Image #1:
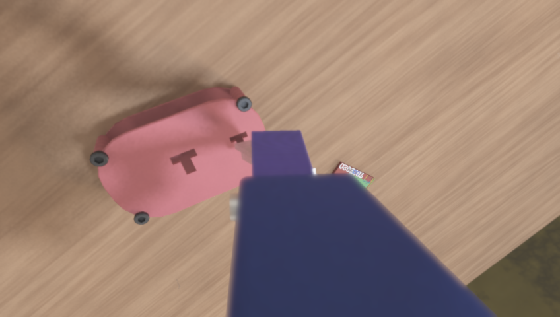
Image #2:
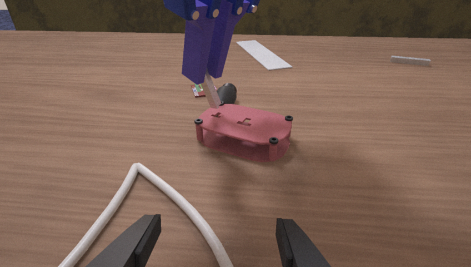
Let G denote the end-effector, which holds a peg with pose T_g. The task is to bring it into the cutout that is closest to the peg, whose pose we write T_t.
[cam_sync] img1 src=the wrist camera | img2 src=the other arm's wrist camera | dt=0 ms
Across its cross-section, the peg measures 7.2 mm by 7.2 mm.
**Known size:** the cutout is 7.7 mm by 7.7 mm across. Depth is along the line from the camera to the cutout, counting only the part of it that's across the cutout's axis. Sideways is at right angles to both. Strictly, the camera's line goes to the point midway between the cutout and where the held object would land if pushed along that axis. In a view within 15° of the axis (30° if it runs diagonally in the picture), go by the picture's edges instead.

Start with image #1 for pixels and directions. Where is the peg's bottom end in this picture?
(243, 150)
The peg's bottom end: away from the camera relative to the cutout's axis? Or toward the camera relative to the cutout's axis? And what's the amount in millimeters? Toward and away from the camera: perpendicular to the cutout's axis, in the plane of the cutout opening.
Toward, 0.5 mm
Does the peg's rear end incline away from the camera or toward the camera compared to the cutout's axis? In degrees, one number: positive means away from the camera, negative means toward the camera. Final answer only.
-8
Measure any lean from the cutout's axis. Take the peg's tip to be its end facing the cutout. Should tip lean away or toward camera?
toward
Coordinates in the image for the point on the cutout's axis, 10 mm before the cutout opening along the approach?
(246, 152)
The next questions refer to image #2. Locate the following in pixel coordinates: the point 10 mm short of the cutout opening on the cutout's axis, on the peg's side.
(216, 103)
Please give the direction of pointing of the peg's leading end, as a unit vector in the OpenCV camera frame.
[0.31, 0.78, 0.54]
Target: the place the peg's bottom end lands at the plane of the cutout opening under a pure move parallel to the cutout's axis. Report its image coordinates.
(217, 115)
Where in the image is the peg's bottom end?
(217, 105)
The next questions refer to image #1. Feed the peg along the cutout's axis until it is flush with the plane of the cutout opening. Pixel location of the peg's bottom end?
(239, 141)
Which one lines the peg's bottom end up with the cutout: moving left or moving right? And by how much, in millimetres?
Right, 0.4 mm
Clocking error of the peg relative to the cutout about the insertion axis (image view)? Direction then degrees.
CW 14 deg
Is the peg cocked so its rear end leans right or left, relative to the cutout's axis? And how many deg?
Right, 16°
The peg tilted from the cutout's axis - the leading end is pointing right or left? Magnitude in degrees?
Left, 16°
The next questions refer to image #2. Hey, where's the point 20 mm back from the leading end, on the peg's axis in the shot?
(207, 82)
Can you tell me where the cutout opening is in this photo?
(217, 114)
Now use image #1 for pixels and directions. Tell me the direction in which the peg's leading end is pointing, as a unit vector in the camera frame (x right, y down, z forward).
[-0.52, -0.24, 0.82]
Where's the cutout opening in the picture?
(240, 141)
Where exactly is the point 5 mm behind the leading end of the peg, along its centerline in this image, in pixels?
(249, 152)
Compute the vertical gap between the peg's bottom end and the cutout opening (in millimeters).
8.1 mm
